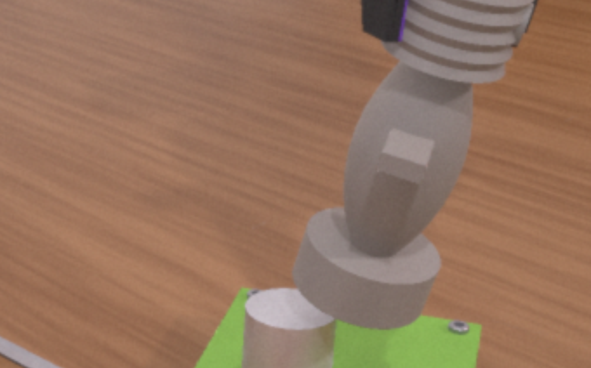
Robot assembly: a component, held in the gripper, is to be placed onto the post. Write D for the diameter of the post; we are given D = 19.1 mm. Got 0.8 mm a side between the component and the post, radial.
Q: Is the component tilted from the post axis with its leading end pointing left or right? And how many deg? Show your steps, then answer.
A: Leading end at x=356, y=289
50 mm back along its center line: x=436, y=71
If it were straight, that would be at x=381, y=52
The difference has a component of 55.4 px right
At about 5.52 px/mm, that's 55.4 / 5.52 = 10.0 mm
Its tail end leans asin(10.0 / 50) = 12° that way, so its leading end points left
Answer: left, 12°

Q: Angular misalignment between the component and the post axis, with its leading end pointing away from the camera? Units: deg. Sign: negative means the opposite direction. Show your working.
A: If it were straight, the component would be seen about 65° from end-on
It's seen about 59° from end-on
Its tail end leans 65 - 59 = 6° toward the camera, so its leading end points away from the camera
Answer: 6

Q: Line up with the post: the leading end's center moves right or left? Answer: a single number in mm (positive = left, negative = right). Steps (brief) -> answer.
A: Leading end at x=356, y=289, post at x=291, y=308
Gap along the axis ≈ 5.8 mm
Pushed straight on, it lands at x=354, y=314
Its miss has a component of 63.5 px right
Scale that way ≈ 4.87 px/mm
Offset = 63.5 / 4.87 = 13.0 mm
Answer: 13.0
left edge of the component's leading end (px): x=292, y=272
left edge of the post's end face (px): x=245, y=303
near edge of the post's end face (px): x=288, y=328
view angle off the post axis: 64°
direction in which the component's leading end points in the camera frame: [-0.17, 0.82, 0.55]
